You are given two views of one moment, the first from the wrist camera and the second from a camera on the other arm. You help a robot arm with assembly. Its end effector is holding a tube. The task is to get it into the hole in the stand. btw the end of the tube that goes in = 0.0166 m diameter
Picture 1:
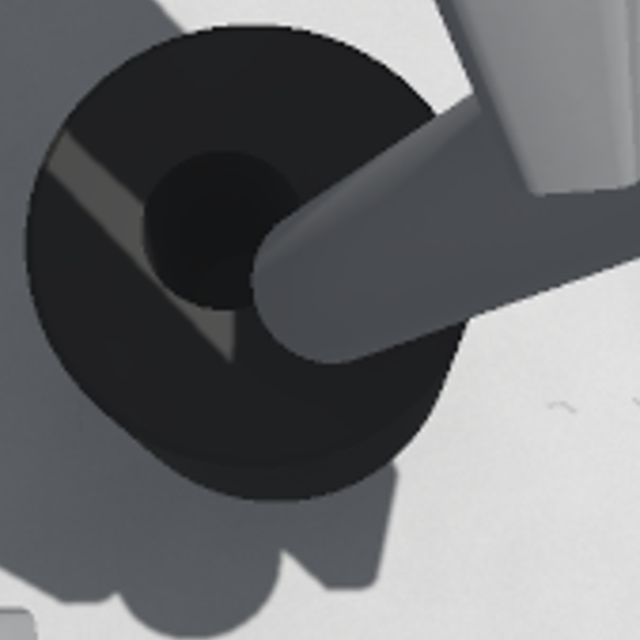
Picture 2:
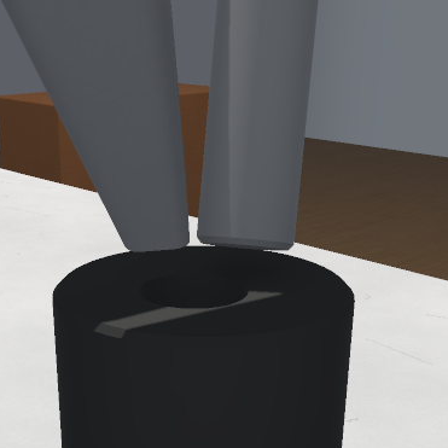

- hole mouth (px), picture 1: (224, 230)
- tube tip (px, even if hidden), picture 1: (326, 286)
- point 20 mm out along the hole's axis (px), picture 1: (209, 183)
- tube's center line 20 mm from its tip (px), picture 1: (388, 255)
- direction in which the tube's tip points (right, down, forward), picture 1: [-0.41, 0.08, 0.91]
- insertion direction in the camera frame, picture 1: [-0.10, 0.12, 0.99]
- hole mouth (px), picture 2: (193, 290)
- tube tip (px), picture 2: (244, 246)
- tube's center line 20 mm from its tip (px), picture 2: (255, 126)
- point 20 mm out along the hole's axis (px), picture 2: (194, 164)
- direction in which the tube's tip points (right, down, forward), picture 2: [-0.09, 0.99, 0.10]
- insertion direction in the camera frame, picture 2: [0.00, 0.92, 0.40]
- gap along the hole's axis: 4.5 mm
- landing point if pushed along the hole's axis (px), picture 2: (243, 272)
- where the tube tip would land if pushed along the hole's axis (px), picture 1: (327, 294)

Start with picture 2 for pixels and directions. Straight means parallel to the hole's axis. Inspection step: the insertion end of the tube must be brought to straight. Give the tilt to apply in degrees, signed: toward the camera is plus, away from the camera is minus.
-17.7°

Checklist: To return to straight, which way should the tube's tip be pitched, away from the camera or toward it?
The tip should be pitched 17.7° away from the camera.

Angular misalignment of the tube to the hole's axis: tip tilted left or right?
left

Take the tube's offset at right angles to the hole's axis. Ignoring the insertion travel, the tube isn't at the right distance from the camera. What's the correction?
Bring it closer to the camera.

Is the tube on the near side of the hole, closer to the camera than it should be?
No

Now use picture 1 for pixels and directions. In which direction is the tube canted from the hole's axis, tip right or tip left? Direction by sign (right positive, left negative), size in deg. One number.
-18.0

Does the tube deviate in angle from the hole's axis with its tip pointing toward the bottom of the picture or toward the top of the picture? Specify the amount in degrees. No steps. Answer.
1.7 deg up

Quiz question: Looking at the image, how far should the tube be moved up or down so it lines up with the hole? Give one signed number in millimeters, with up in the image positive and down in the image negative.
+6.9 mm

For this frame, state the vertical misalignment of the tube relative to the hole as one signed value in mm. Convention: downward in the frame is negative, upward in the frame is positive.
-6.9 mm
